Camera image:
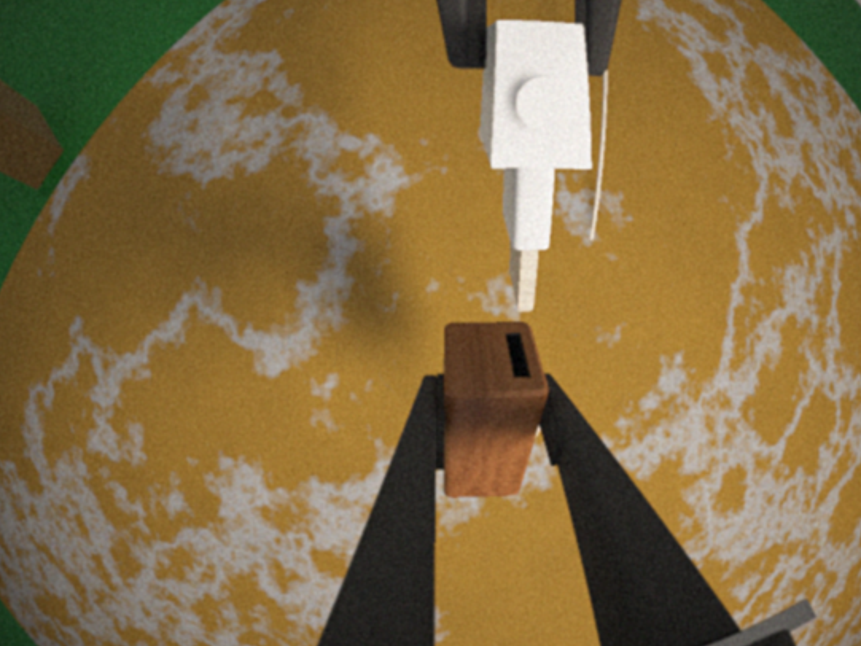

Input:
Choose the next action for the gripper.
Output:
Tilt the grasped piece's tail end 2.6° to the right, pivoting on its tip. Move the grasped piece 0.18 cm to the right and 0.46 cm further from the camera. Then slide it straight in.

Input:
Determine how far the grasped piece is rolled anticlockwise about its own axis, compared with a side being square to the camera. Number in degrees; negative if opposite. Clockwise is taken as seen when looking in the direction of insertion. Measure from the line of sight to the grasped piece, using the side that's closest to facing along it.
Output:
9.9

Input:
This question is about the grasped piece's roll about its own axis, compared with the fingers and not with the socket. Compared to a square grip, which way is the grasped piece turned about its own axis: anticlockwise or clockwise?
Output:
anticlockwise

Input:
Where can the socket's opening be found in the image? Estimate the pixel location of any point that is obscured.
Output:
(517, 354)

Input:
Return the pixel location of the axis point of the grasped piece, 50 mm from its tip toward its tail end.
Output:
(527, 95)

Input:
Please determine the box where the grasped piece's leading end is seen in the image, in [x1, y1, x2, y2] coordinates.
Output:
[509, 272, 532, 310]

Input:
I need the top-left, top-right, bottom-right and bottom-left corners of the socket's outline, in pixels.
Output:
(506, 334), (519, 333), (529, 376), (515, 376)

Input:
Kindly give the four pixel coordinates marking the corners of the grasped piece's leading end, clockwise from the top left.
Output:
(509, 272), (521, 272), (532, 310), (517, 310)

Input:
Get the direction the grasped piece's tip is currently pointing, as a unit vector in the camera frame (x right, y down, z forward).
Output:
[0.05, 0.83, 0.55]

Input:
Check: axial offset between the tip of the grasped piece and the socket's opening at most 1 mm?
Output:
no

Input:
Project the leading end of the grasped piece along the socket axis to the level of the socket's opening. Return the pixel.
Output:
(510, 362)
